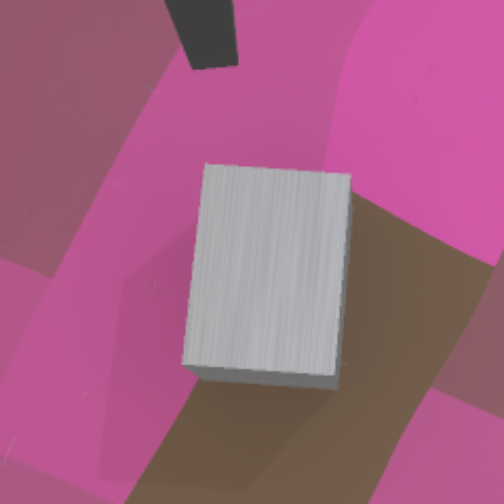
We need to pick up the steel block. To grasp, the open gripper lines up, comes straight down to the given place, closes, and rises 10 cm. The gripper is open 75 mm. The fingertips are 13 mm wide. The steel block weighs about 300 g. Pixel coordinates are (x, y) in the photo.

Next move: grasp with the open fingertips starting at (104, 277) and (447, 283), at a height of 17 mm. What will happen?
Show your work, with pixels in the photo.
Way in: clear.
The fingers overlap it by 12 mm from their tips.
Width at the pads: 31 mm
Once gripped, the pads press on it head-on.
Weight: about 300 g
Center of mass: (273, 280), 1 mm horizontally from the middle of where it's gripped
The pads can hold that.
Answer: It's held firmly, and lifts cleanly.
